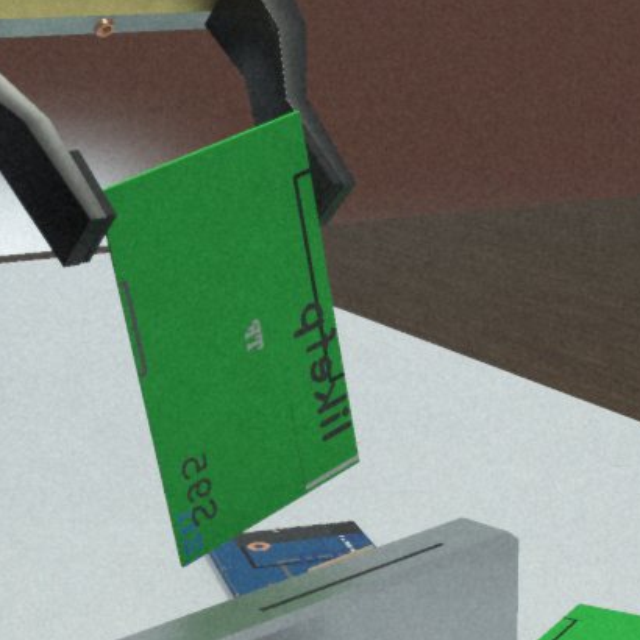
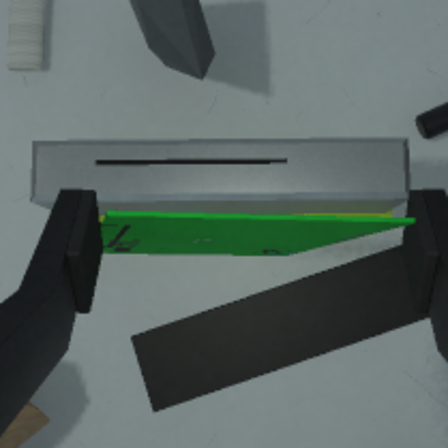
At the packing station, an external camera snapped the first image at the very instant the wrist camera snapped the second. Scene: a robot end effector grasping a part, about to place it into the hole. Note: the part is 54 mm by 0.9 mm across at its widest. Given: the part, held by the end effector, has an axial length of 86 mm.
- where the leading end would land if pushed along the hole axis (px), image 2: (191, 254)
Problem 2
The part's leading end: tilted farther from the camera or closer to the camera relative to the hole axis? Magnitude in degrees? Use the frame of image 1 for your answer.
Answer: 10° farther
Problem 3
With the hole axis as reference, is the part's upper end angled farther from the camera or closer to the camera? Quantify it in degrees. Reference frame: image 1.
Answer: 10° closer
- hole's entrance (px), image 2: (191, 161)
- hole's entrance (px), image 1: (356, 575)
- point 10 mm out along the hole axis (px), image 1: (356, 531)
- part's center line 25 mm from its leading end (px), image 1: (254, 414)
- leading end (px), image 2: (189, 253)
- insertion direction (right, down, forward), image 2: [0.00, 0.17, 0.99]
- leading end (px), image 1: (274, 512)
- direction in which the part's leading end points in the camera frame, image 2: [-0.22, 0.20, 0.95]
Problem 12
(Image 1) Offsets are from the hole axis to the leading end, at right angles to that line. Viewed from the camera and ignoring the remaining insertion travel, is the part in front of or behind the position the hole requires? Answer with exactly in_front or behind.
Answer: behind
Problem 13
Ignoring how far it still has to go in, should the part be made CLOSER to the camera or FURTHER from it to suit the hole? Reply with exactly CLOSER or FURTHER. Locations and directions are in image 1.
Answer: CLOSER
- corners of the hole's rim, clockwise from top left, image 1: (261, 608), (437, 543), (442, 545), (266, 610)
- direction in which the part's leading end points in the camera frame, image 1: [0.15, 0.91, 0.40]
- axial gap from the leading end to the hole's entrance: 8.0 mm
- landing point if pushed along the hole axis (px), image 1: (275, 546)
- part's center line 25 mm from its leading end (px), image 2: (205, 245)
